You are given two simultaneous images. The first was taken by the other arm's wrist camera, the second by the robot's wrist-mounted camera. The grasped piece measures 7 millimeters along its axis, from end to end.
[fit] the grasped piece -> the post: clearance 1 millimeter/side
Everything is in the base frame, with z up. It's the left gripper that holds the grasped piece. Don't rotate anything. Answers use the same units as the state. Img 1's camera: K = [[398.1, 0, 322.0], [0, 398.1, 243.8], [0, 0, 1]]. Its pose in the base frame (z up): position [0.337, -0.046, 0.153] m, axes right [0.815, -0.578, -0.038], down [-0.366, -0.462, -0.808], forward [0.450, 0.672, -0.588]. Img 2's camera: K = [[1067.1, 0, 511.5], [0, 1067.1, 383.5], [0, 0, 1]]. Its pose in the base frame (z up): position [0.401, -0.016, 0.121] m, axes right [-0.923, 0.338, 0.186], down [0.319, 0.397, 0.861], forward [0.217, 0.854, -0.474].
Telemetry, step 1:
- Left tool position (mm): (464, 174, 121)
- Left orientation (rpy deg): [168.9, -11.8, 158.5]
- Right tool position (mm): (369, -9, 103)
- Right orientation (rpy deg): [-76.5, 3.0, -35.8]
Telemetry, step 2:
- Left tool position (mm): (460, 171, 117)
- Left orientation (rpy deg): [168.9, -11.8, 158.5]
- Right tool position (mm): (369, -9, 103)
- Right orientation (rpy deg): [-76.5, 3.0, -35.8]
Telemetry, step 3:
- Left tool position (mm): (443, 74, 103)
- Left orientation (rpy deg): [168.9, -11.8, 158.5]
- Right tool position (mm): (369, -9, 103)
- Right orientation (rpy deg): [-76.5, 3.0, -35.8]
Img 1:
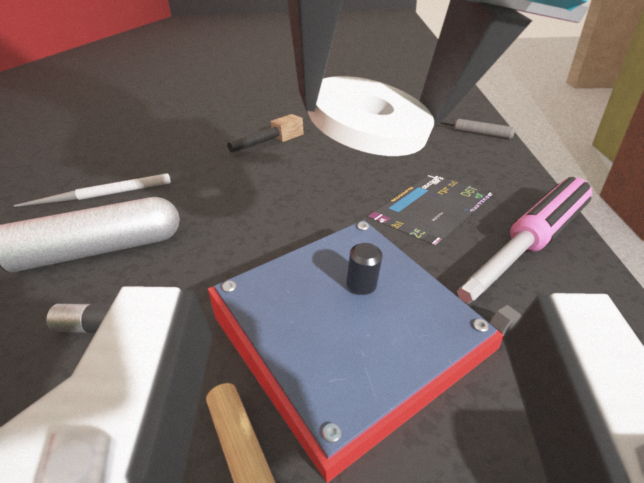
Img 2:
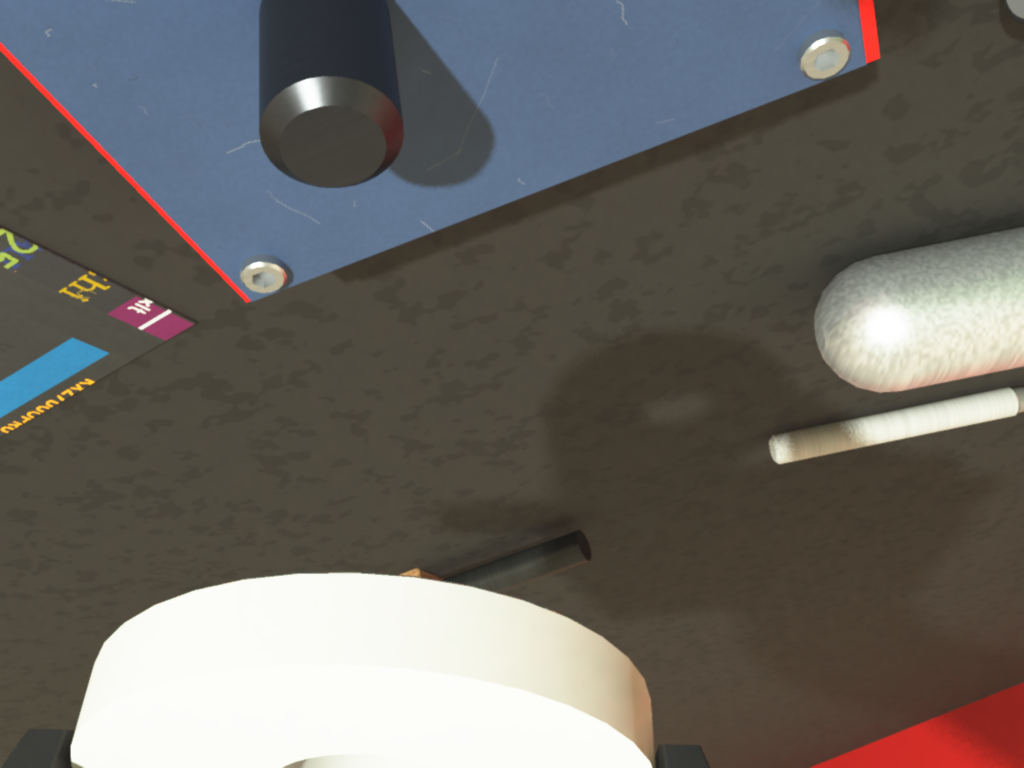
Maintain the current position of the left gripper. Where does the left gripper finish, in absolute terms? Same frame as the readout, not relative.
(443, 74, 103)
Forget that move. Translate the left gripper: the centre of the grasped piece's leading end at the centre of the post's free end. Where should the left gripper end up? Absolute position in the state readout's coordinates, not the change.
(435, 63, 49)
